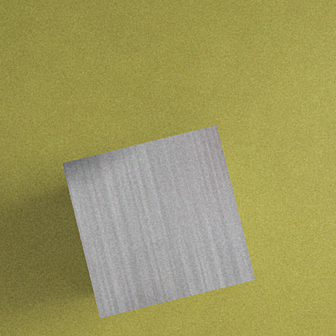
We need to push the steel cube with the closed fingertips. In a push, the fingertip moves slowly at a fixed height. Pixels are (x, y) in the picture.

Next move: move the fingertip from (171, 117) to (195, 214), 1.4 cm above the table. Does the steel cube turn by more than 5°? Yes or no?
Yes
